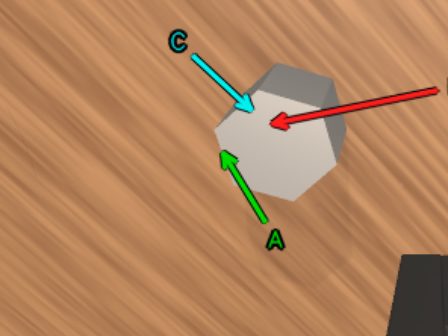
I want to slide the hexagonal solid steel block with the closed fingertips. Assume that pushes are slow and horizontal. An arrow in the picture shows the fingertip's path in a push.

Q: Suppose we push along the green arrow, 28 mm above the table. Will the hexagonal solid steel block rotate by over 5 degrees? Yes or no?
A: Yes
